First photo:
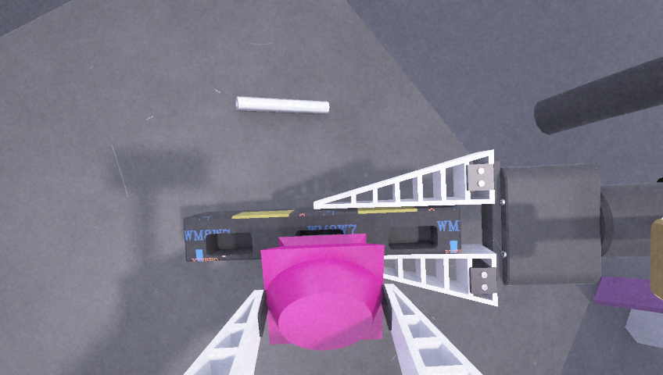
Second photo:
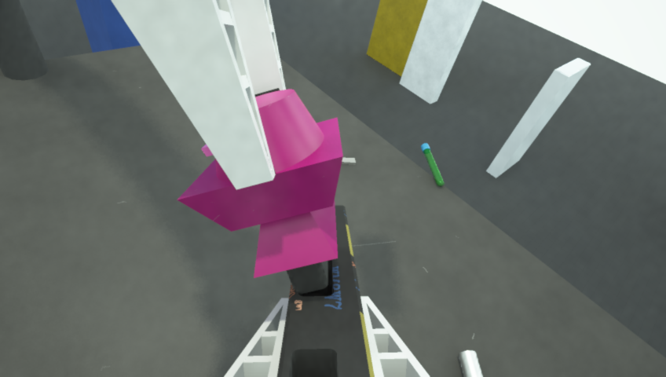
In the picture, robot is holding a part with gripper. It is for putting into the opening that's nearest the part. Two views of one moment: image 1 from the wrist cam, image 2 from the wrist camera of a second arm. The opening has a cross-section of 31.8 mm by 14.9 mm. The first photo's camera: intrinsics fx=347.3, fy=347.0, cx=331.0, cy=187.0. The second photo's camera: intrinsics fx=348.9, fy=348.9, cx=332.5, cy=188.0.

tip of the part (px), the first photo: [322, 243]
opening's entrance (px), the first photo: [319, 241]
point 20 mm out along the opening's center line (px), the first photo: [316, 247]
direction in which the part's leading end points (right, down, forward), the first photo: [-0.04, -0.30, 0.95]
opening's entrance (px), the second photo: [316, 275]
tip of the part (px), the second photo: [313, 270]
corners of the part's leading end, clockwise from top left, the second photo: [301, 255], [327, 249], [327, 287], [297, 294]
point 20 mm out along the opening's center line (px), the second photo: [315, 235]
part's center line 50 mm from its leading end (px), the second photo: [277, 168]
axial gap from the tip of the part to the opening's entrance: 4.0 mm
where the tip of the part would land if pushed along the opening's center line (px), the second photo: [313, 278]
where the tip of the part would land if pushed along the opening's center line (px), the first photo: [323, 242]
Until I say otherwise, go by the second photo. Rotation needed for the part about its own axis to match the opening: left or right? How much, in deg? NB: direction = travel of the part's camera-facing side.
right, 1°
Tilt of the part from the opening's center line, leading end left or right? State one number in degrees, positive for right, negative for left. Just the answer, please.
15
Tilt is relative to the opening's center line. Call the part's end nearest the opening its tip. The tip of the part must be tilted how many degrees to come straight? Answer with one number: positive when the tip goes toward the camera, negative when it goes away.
+5°
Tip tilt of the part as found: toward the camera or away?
As found, the tip is tilted 5° away from the camera.
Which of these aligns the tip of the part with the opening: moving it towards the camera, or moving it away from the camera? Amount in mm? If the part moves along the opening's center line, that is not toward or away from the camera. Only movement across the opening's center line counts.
away, 2.3 mm
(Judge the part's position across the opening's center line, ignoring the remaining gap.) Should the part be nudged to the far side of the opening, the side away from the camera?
Yes
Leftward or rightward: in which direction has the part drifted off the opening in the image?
Leftward
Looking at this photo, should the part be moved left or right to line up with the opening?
It should be moved right.
